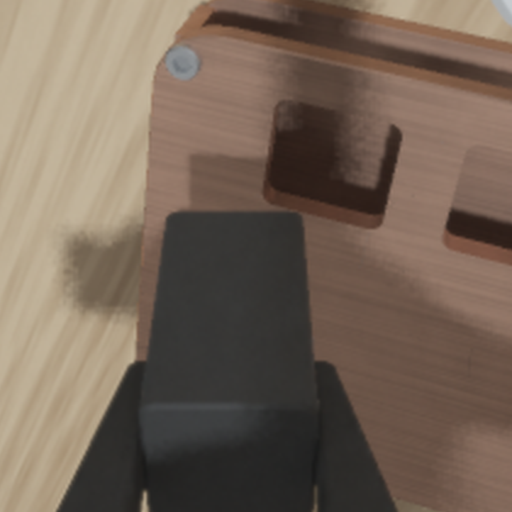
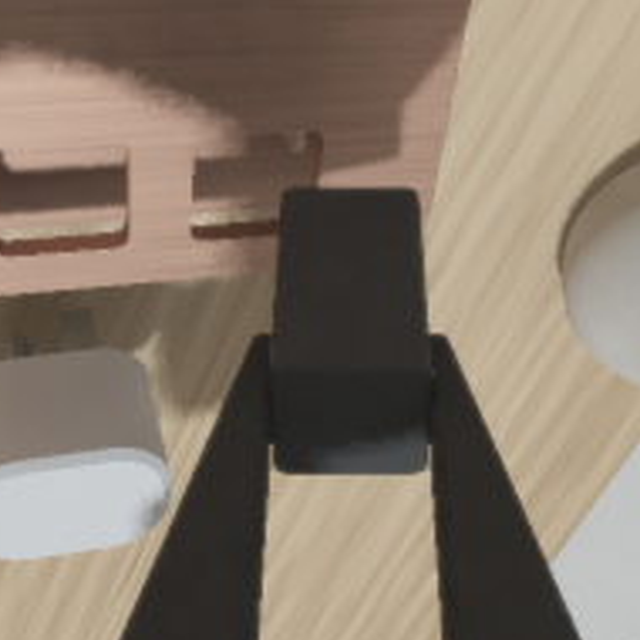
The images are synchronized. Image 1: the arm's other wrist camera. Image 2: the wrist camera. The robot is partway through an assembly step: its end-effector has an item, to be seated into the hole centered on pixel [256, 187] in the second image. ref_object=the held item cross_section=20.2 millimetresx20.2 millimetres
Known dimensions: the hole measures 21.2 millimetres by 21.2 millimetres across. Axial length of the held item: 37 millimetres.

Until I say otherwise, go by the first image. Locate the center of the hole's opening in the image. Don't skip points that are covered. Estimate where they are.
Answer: (329, 166)

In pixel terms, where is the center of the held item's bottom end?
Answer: (235, 263)

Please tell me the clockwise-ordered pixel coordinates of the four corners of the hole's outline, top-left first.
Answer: (276, 96), (405, 126), (380, 232), (260, 202)

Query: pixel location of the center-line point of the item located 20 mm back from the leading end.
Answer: (232, 361)

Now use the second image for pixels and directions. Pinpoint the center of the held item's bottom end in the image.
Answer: (350, 239)

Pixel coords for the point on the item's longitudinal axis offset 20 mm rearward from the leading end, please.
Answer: (350, 332)

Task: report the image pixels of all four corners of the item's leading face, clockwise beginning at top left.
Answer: (283, 188), (416, 188), (412, 288), (287, 288)

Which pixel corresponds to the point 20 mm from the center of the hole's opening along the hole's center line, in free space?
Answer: (283, 265)

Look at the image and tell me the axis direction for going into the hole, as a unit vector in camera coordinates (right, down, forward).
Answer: [-0.26, -0.60, 0.75]

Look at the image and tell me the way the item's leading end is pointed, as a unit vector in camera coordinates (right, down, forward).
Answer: [0.00, -0.61, 0.79]

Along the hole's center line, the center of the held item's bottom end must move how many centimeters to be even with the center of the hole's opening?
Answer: 2.27 cm

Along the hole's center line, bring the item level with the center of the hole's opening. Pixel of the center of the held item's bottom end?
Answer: (313, 152)

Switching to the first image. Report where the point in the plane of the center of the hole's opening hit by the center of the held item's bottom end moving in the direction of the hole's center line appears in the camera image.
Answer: (272, 183)

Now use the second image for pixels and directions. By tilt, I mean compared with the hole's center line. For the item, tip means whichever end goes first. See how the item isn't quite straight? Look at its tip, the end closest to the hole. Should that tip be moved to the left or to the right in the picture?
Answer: Left

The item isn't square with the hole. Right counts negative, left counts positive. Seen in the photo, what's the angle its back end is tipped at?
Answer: 14.4°

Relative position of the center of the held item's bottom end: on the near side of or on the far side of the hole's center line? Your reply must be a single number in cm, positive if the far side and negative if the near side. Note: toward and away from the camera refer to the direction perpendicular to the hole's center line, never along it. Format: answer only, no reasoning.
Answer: -0.25

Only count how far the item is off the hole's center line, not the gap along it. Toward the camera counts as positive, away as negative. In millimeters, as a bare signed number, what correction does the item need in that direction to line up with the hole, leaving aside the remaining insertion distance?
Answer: -2.5

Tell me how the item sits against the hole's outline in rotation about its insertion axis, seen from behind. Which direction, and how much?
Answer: Counterclockwise, 6.5 degrees

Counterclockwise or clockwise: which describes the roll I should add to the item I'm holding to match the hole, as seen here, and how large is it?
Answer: Clockwise, 6.5°.

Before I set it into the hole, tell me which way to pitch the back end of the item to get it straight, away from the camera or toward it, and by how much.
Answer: Away from the camera by 5.2°

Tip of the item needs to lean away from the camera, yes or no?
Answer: No

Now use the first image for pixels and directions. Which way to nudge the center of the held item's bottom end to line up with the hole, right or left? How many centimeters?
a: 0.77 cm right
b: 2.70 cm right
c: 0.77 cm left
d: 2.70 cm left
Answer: a

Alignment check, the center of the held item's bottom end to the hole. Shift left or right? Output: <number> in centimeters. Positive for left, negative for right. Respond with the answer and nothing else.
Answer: -0.77
